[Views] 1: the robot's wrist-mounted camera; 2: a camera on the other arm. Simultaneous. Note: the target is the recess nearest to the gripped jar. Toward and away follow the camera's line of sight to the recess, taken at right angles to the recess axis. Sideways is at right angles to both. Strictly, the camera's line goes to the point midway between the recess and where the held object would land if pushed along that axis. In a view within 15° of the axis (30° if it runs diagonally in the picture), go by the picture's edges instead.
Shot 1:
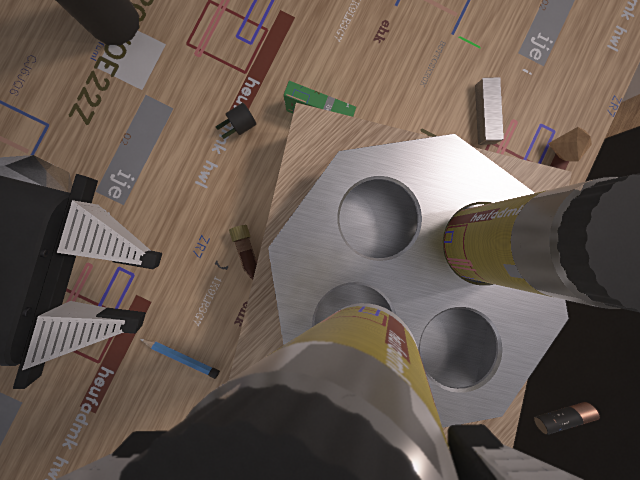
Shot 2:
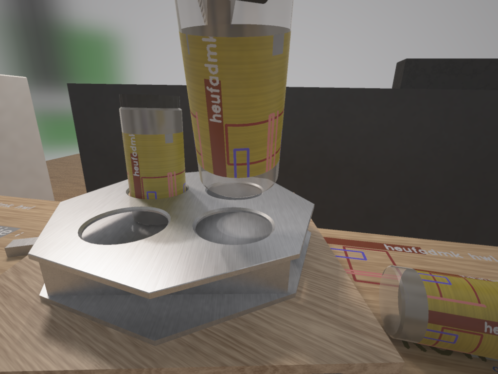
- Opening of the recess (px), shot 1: (355, 325)
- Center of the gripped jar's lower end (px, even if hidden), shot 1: (366, 352)
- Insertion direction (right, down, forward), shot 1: [-0.03, 0.02, 1.00]
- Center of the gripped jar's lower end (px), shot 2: (239, 174)
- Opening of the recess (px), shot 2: (234, 223)
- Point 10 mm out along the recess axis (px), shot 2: (234, 212)
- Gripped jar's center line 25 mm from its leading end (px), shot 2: (238, 146)
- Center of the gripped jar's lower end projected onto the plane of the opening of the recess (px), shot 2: (238, 222)
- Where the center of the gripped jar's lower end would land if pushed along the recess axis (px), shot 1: (355, 329)

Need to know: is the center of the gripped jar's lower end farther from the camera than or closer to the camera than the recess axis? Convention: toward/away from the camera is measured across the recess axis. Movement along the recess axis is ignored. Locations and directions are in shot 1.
Farther

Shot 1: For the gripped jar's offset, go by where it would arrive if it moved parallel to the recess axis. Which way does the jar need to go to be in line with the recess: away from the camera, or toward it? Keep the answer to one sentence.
It needs to go toward the camera.

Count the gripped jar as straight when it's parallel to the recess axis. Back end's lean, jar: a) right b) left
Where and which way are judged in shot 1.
b

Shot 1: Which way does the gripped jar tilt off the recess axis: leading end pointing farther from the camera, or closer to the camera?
Farther

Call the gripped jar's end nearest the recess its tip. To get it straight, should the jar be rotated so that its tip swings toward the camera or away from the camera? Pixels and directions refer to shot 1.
Toward the camera

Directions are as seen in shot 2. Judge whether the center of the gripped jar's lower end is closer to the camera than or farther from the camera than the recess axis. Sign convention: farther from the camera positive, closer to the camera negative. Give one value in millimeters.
1
